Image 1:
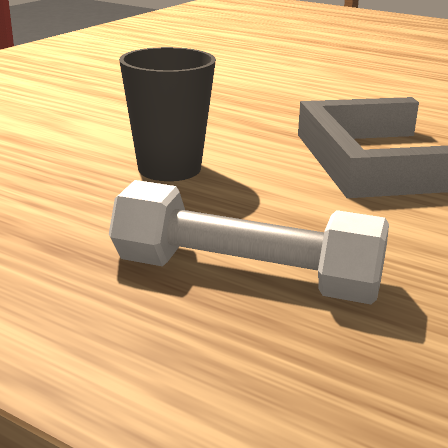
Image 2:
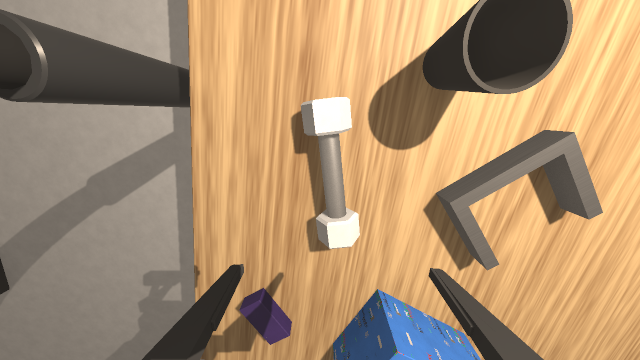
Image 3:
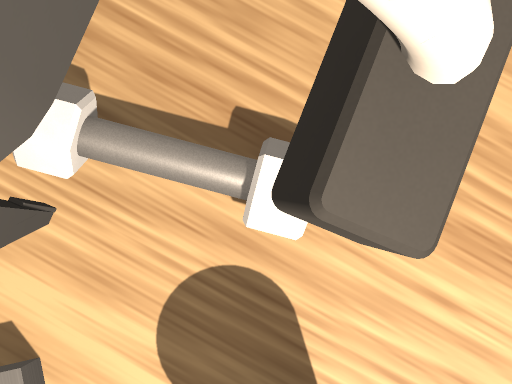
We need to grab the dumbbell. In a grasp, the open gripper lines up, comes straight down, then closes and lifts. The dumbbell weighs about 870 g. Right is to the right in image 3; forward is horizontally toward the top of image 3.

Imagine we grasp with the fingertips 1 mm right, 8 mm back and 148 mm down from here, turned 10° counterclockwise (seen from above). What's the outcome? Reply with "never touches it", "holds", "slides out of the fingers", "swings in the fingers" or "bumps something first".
never touches it
